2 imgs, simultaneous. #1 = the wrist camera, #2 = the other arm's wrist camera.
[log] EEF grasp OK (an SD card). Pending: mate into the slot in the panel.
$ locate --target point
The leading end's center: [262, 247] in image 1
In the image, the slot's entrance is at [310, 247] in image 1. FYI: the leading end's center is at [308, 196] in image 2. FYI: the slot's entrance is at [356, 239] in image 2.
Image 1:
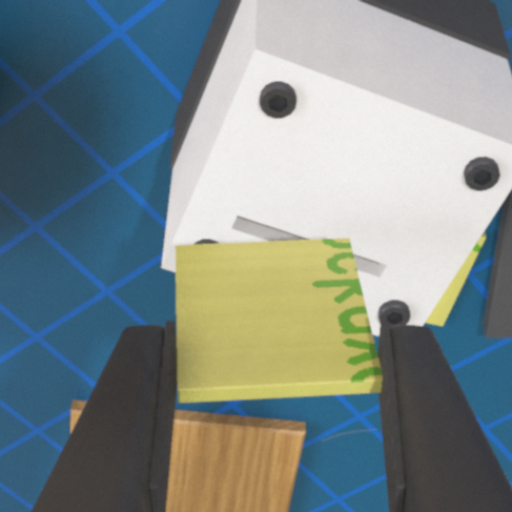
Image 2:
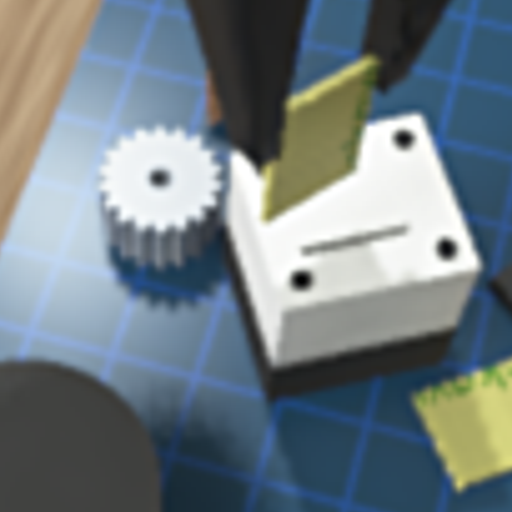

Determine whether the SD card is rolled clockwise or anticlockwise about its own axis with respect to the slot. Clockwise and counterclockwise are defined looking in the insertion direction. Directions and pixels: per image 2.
Anticlockwise

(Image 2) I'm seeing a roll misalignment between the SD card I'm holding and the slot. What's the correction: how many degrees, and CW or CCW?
22° CW

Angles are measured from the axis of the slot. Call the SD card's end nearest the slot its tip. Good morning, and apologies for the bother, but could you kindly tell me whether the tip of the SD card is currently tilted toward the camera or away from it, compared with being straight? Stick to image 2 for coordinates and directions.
Toward

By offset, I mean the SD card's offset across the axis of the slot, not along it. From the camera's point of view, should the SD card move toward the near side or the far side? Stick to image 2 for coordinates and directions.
Toward the near side.

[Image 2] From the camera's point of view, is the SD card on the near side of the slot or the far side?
The far side.
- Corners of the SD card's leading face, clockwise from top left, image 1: [175, 244], [349, 237], [348, 250], [176, 257]
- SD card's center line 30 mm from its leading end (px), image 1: [279, 381]
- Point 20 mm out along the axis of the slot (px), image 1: [313, 334]
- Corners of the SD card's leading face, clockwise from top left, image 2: [258, 220], [350, 166], [357, 172], [265, 226]
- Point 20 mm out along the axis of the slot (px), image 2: [369, 188]
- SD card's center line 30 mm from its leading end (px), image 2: [324, 93]
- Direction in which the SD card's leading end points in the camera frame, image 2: [0.01, 0.56, 0.83]
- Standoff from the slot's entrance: 12 mm
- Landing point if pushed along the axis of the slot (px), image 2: [303, 226]
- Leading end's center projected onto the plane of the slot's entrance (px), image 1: [263, 197]

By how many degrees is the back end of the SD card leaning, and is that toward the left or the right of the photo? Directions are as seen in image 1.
4°, toward the right.

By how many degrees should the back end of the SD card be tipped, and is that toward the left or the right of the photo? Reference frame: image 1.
4°, toward the left.
